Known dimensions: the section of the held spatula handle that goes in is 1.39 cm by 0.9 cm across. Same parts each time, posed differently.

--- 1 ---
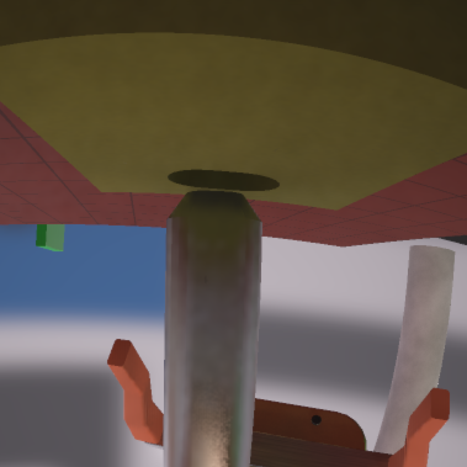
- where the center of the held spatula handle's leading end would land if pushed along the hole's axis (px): [215, 186]
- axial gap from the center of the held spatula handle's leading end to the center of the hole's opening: 0.0013 m

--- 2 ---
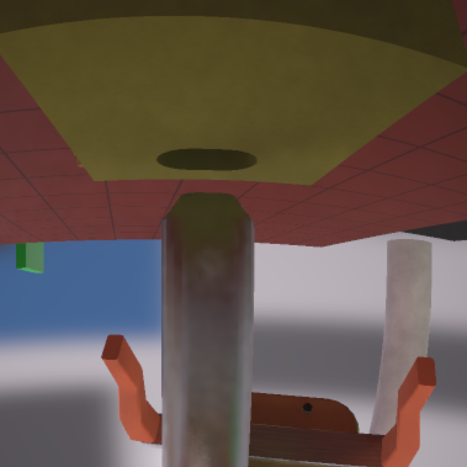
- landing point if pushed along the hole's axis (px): [207, 160]
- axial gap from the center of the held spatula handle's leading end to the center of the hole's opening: 0.0059 m

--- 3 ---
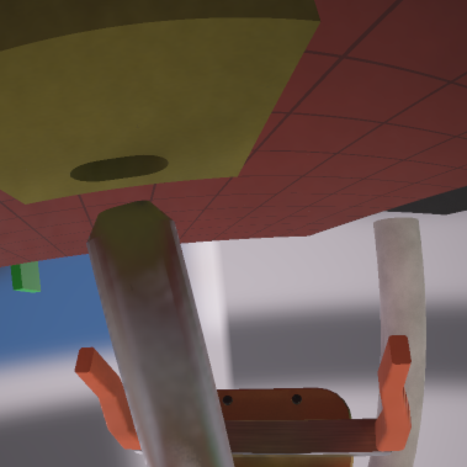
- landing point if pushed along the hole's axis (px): [120, 169]
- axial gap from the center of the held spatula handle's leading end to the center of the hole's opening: 0.0065 m

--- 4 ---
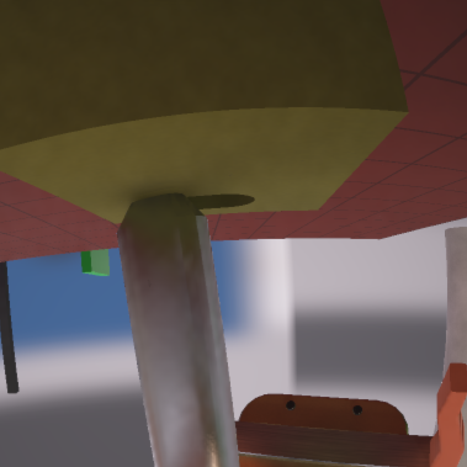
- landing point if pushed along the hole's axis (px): [157, 196]
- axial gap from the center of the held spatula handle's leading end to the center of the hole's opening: 0.0005 m

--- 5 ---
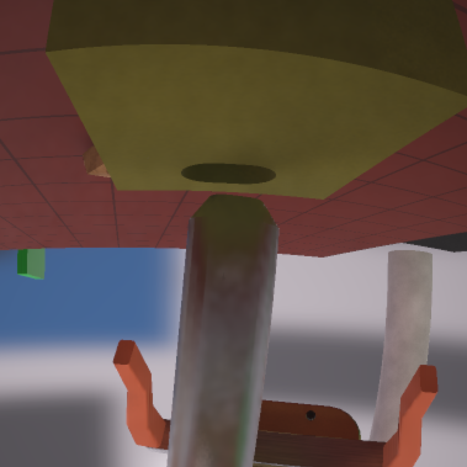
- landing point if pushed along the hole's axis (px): [235, 169]
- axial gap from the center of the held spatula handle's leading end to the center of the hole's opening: 0.0051 m

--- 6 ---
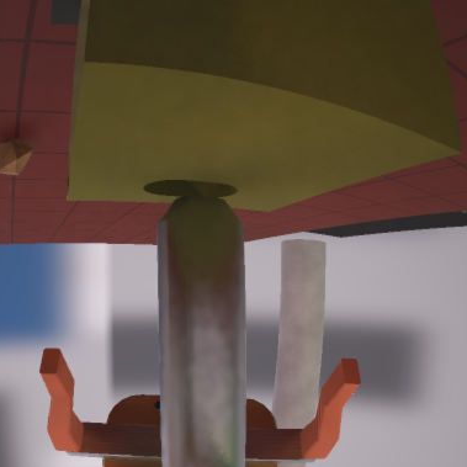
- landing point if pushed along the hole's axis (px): [200, 188]
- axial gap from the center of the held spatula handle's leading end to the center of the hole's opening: 0.0022 m

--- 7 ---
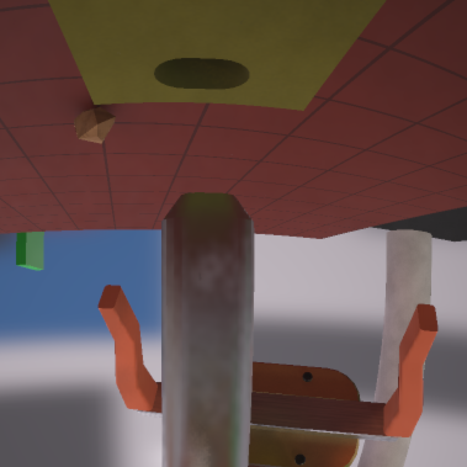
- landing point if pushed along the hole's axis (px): [206, 74]
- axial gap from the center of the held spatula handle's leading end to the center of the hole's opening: 0.0216 m

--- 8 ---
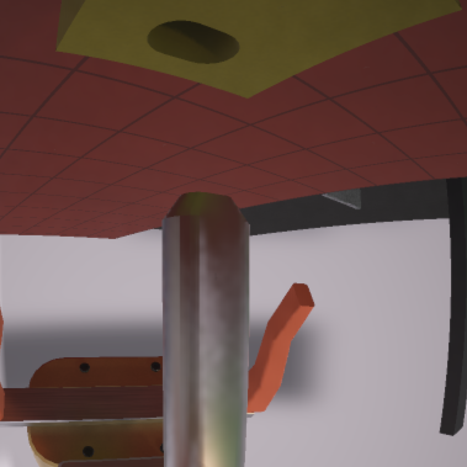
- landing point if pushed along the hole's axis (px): [202, 54]
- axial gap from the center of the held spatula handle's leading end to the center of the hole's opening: 0.0263 m
